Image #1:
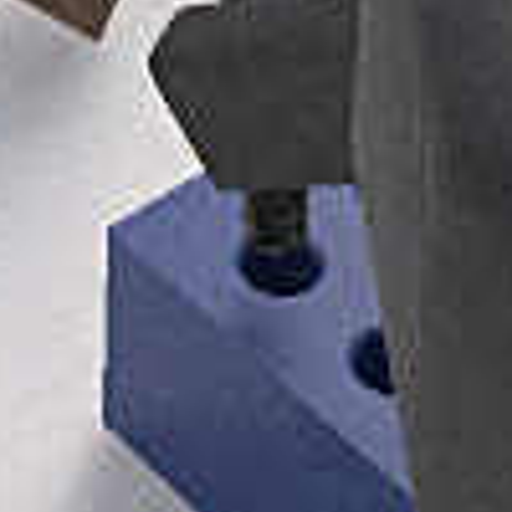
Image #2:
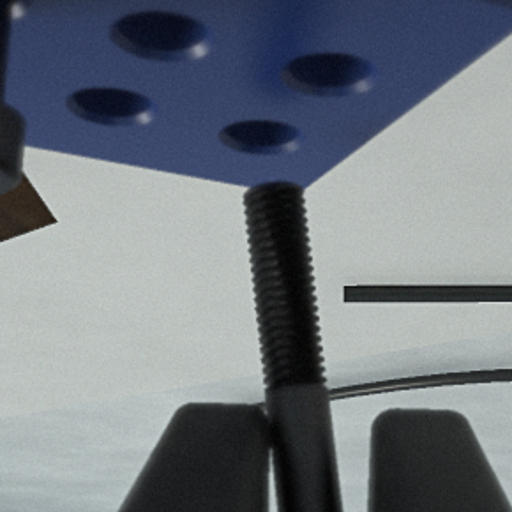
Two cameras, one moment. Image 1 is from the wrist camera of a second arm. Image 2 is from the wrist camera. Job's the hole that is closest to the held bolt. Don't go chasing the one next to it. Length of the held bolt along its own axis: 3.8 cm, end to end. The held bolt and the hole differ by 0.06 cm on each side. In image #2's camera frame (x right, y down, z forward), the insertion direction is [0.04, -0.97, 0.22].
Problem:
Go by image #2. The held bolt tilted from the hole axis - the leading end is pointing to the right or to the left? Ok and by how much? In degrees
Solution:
left, 8°
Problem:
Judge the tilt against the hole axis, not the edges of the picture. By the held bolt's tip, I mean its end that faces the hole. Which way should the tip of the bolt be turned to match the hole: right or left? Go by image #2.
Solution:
Right
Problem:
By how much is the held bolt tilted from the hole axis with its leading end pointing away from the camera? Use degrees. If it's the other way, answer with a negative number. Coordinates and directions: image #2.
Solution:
0
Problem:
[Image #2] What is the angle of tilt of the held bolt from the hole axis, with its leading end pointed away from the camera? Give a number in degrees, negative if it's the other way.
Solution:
0
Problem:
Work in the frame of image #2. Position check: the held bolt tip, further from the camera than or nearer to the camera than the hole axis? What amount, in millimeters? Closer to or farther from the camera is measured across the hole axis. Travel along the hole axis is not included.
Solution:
0.0 mm
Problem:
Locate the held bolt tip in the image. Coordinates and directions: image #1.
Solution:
[277, 228]
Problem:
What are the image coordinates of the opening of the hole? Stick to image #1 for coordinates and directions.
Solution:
[280, 262]
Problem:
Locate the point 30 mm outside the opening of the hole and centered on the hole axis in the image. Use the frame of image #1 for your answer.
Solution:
[297, 15]
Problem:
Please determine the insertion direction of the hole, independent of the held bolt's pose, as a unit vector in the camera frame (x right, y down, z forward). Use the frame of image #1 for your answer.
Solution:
[0.02, 0.81, 0.58]
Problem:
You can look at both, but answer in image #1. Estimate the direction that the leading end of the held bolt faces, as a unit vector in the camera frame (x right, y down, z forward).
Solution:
[0.09, 0.73, 0.68]
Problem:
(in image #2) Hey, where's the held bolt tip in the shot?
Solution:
[273, 192]
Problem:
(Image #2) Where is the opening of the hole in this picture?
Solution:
[261, 137]
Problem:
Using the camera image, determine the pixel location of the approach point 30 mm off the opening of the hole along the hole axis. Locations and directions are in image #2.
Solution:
[249, 449]
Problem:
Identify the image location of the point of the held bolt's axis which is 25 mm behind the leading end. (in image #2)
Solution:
[303, 453]
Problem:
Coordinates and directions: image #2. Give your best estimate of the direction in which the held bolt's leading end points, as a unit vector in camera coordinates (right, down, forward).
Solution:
[-0.11, -0.97, 0.22]
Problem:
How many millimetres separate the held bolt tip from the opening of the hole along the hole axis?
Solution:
5.4 mm
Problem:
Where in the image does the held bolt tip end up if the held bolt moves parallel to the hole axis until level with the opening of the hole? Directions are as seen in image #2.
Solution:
[275, 138]
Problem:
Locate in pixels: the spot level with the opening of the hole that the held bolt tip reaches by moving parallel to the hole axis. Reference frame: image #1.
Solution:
[274, 271]
